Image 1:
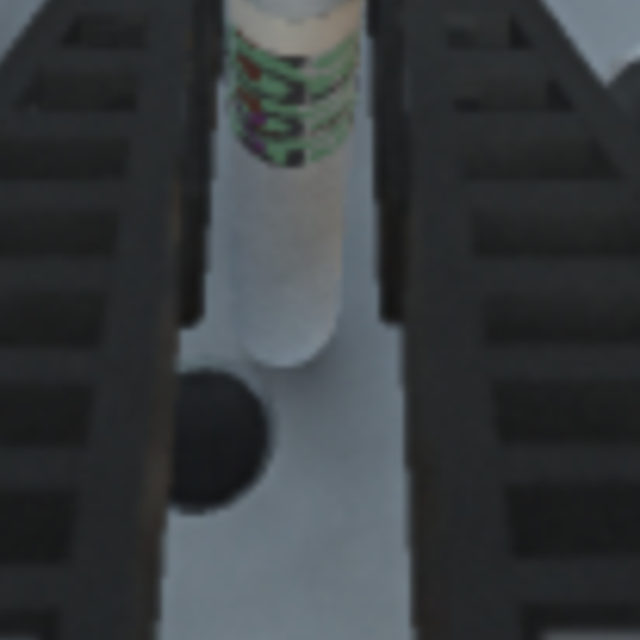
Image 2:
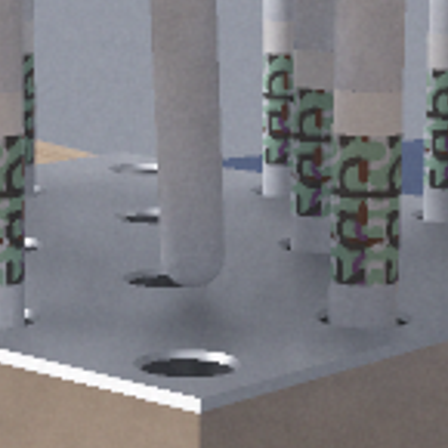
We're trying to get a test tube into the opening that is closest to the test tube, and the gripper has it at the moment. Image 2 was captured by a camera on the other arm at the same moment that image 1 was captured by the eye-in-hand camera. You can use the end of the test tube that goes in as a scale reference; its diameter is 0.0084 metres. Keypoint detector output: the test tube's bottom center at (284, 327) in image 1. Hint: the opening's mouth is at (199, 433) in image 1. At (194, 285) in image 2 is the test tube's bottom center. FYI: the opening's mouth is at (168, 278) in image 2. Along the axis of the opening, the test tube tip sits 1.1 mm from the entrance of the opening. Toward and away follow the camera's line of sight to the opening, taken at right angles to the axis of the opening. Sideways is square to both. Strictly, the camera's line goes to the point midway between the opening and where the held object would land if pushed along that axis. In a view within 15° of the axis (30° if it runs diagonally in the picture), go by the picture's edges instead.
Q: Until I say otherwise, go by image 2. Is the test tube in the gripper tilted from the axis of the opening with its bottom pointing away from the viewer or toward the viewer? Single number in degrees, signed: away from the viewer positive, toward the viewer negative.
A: 4
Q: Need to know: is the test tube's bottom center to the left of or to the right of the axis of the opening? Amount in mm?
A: 3.5 mm right
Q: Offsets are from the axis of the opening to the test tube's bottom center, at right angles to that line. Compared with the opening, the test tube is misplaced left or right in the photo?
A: Right
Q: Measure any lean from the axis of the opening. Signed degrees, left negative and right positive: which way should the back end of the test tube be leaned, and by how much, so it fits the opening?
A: +3°
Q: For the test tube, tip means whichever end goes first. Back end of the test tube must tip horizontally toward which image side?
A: Right
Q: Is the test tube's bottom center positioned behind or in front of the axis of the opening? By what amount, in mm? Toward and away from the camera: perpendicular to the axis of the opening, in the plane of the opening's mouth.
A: 9.8 mm in front
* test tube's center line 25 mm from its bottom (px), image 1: (287, 222)
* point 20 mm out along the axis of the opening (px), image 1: (171, 358)
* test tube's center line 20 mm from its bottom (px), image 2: (188, 136)
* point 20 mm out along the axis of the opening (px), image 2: (169, 131)
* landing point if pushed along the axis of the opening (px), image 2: (193, 294)
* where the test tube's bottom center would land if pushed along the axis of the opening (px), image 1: (285, 331)
